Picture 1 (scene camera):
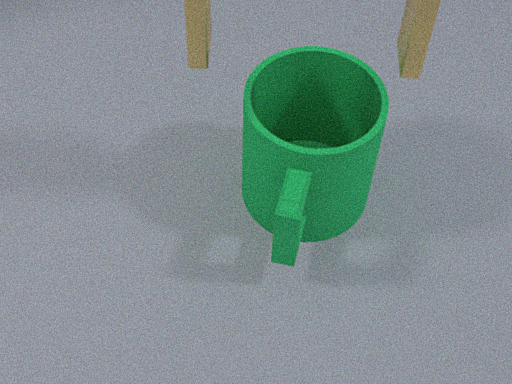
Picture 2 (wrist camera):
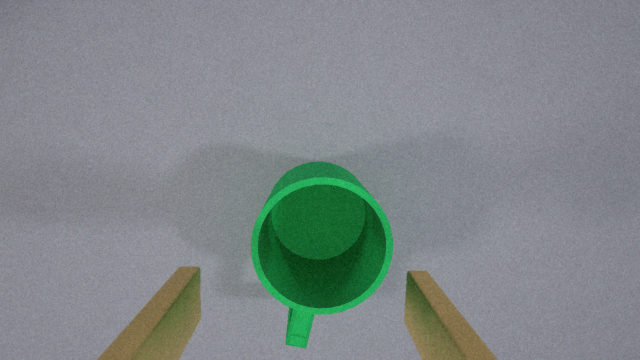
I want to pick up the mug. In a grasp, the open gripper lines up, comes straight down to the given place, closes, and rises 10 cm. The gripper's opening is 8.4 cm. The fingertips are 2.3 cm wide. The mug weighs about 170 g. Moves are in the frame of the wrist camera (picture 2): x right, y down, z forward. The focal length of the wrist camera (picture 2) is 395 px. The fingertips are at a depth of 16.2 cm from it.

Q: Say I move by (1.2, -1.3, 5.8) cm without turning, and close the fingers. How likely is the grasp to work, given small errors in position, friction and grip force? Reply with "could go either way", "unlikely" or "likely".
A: could go either way

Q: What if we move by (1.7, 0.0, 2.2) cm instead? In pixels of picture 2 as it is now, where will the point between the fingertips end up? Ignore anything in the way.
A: (341, 281)

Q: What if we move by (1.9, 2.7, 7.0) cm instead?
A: (340, 307)

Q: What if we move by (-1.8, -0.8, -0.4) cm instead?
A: (257, 278)

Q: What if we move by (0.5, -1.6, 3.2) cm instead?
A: (317, 244)
